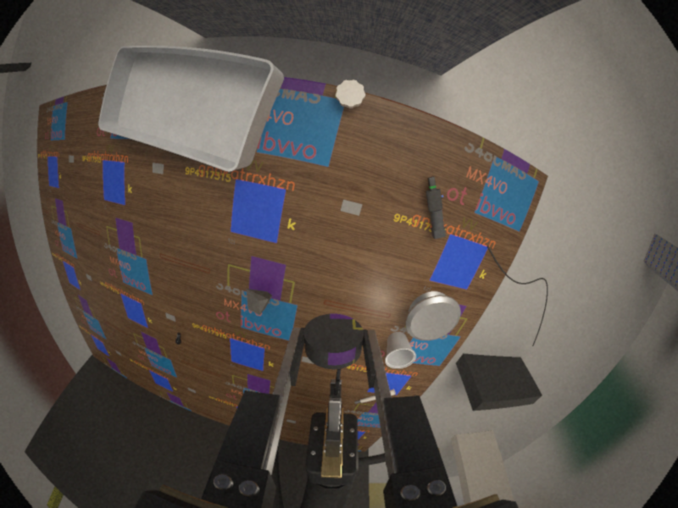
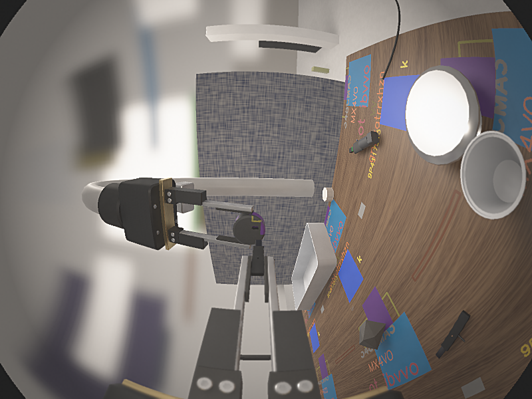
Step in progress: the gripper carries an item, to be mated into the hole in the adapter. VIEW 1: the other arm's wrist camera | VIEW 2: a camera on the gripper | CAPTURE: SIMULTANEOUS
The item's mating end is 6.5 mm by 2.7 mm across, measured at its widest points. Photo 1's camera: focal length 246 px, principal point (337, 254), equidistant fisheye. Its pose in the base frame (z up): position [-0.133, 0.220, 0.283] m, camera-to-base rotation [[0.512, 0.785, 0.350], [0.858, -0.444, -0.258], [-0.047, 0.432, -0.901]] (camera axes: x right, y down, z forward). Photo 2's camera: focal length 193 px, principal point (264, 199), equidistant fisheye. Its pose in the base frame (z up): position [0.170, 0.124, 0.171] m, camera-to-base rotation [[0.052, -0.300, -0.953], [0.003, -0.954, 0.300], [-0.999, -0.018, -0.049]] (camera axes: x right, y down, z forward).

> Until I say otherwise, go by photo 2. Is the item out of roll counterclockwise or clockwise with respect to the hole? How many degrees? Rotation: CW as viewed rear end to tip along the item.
Can't tell exactly from this view: somewhere between 9° clockwise and 25° counterclockwise. A closer look or another angle would help.
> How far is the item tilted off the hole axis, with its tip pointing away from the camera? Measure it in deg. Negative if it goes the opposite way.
-2
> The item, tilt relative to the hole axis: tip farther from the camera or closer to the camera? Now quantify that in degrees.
closer, 2°
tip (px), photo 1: (339, 367)
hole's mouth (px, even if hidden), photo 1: (340, 343)
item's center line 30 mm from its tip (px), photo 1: (336, 389)
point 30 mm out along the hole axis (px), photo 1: (339, 371)
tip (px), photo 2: (258, 240)
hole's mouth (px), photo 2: (255, 227)
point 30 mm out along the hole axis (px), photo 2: (253, 240)
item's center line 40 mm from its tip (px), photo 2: (257, 267)
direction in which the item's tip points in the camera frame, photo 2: [-0.01, -0.30, 0.96]
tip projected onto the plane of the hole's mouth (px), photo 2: (259, 228)
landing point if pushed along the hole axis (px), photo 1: (340, 338)
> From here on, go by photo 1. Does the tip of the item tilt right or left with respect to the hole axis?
right
